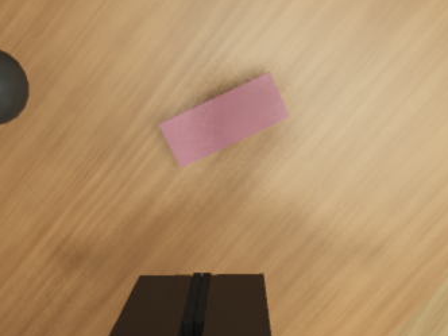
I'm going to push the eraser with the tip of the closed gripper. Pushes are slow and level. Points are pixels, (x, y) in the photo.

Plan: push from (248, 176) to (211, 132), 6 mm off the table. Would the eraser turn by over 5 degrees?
Yes.
